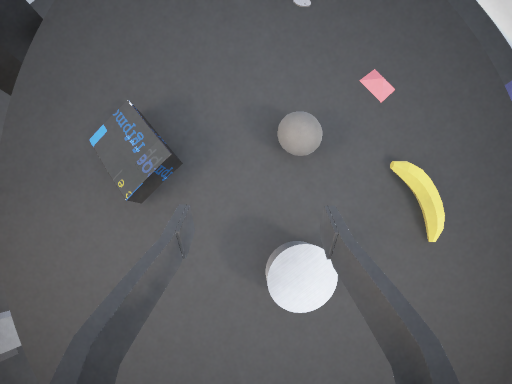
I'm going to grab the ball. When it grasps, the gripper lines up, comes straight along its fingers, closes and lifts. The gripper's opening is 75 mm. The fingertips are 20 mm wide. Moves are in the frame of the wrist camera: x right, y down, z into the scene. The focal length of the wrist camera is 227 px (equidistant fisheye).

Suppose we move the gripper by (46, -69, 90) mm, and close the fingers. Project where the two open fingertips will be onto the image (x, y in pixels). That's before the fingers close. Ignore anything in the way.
(265, 137) and (338, 140)

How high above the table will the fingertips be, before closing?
20 mm

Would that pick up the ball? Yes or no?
Yes
